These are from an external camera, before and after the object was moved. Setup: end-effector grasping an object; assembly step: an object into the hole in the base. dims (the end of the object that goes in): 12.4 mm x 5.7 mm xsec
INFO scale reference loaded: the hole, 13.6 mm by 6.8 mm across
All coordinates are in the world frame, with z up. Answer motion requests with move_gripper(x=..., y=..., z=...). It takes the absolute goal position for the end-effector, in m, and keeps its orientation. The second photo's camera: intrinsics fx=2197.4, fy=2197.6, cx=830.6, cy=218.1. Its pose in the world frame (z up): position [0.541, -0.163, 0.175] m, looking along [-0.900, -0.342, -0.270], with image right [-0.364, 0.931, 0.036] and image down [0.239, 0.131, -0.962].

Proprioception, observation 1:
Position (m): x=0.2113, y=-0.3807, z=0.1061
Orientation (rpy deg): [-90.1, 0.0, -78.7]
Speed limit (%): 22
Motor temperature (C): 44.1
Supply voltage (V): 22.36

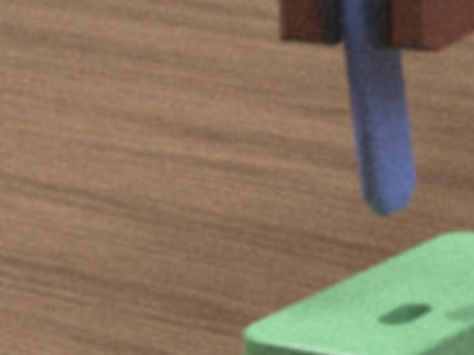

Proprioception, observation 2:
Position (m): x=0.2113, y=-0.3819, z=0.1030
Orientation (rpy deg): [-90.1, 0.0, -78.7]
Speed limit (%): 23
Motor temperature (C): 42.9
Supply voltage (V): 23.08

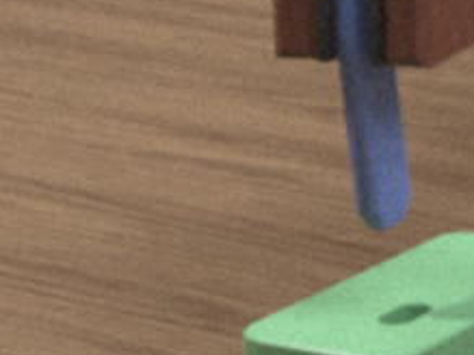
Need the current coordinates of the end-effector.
x=0.2113, y=-0.3819, z=0.1030

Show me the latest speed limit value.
23%

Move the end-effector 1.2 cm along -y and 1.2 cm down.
move_gripper(x=0.2113, y=-0.3939, z=0.0910)
